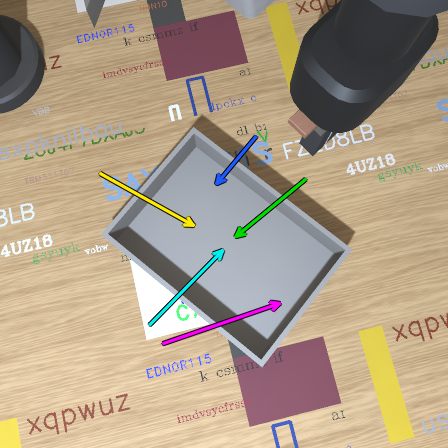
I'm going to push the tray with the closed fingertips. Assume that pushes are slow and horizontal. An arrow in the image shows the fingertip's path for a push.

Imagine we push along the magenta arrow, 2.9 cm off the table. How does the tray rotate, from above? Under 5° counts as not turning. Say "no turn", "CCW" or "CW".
CCW
